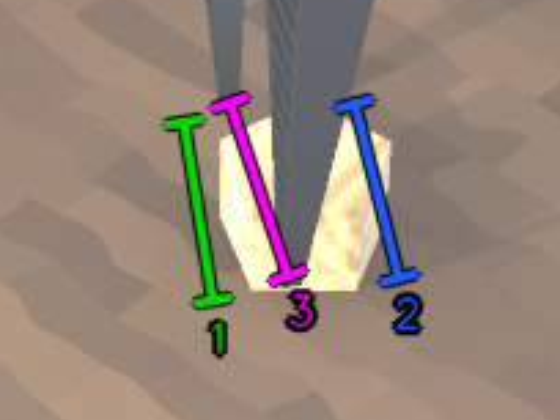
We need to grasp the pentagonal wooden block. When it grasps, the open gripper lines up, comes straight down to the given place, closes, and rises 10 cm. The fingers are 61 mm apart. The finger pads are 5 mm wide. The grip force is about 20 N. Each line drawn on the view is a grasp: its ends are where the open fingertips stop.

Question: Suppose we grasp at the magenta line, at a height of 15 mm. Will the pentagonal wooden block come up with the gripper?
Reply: Yes
